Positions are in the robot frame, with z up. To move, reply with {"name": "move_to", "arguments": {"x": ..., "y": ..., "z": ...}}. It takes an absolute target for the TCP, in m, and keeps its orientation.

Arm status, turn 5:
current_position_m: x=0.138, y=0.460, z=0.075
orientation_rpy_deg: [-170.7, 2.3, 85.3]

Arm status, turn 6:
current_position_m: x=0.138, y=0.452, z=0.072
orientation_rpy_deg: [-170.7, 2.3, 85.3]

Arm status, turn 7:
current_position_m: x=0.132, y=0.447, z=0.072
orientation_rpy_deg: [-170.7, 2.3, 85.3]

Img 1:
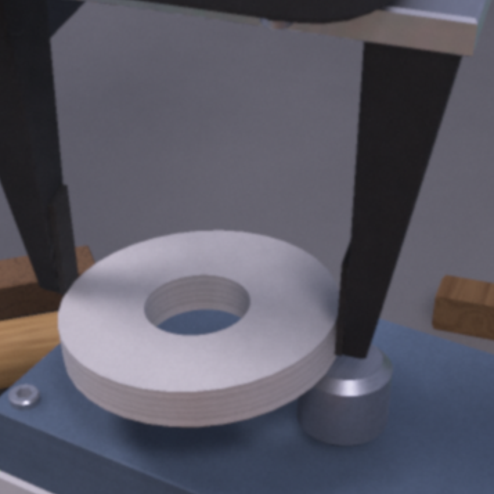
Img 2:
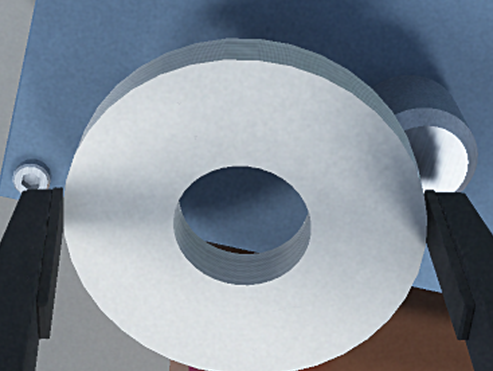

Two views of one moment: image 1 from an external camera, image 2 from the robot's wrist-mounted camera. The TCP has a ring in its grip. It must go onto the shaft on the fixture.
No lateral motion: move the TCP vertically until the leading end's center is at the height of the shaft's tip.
{"name": "move_to", "arguments": {"x": 0.132, "y": 0.447, "z": 0.070}}
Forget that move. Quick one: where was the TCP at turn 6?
x=0.138, y=0.452, z=0.072
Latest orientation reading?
[-170.7, 2.3, 85.3]
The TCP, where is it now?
x=0.132, y=0.447, z=0.072
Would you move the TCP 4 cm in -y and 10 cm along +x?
{"name": "move_to", "arguments": {"x": 0.232, "y": 0.407, "z": 0.072}}
